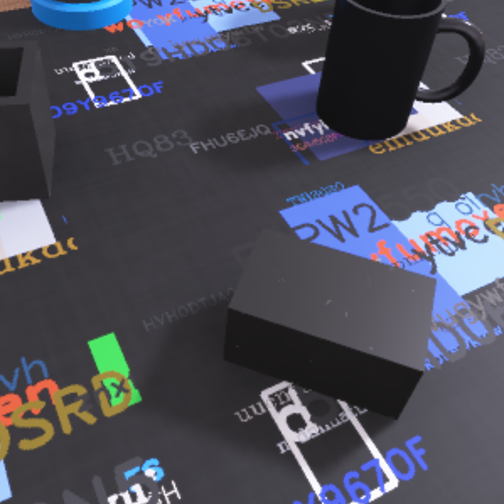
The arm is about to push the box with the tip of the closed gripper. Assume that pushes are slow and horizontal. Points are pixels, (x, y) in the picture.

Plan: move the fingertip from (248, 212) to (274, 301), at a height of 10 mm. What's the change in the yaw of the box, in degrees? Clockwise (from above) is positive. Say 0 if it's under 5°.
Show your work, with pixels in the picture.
In the picture, it goes mostly down.
The center of mass is at (327, 320). Projected to the push's height, it's at (323, 334).
The push's line passes left of the center of mass.
Pushing down, left of the center of mass, turns it counterclockwise.
Answer: -17
